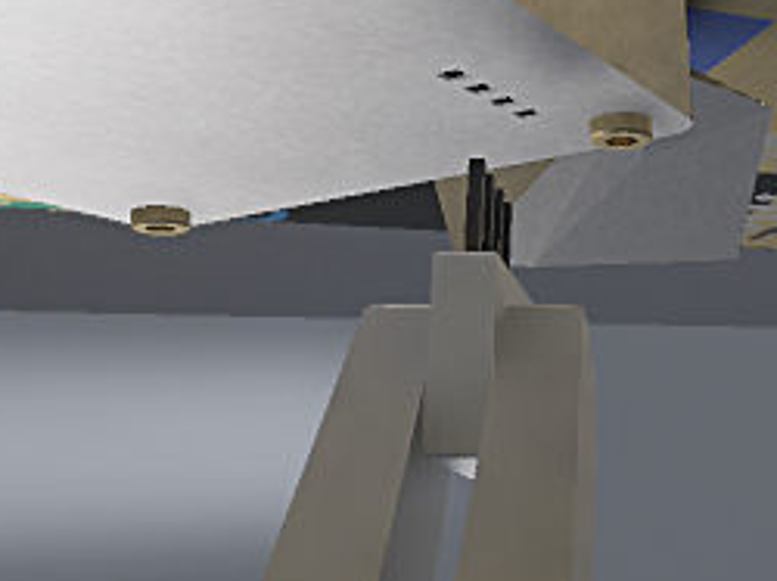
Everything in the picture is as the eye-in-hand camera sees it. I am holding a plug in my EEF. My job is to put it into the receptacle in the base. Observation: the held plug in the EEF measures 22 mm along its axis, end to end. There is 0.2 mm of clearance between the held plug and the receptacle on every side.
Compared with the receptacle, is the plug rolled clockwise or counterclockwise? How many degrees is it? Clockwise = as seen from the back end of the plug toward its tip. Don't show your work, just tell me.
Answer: clockwise, 21°

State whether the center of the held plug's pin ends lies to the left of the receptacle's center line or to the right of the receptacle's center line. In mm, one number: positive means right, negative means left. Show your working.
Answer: Tip at (492,183), receptacle at (492,96)
Gap along the axis ≈ 7.6 mm
Pushed straight in, it lands at (489,89)
Its miss has a component of 3.2 px left
Scale that way ≈ 13.09 px/mm
Offset = 3.2 / 13.09 = 0.2 mm
Answer: -0.2

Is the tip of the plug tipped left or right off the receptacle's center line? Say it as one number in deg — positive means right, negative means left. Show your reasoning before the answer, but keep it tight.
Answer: Tip at (492,183)
10 mm back along its center line: (485,311)
If it were straight, that would be at (496,312)
The difference has a component of 10.5 px left
At about 13.66 px/mm, that's 10.5 / 13.66 = 0.8 mm
Its back end leans asin(0.8 / 10) = 5° that way, so its tip points right
Answer: 5

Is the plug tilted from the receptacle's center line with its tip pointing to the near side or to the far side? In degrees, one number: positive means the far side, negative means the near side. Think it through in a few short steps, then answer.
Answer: If it were straight, the plug would be seen about 74° from end-on
It's seen about 72° from end-on
Its back end leans 74 - 72 = 2° to the near side, so its tip points to the far side
Answer: 2

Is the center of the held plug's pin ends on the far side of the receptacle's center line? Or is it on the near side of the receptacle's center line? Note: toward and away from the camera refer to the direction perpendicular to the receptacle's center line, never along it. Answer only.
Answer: near side
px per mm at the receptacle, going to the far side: 4.3
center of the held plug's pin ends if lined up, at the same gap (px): (495,189)
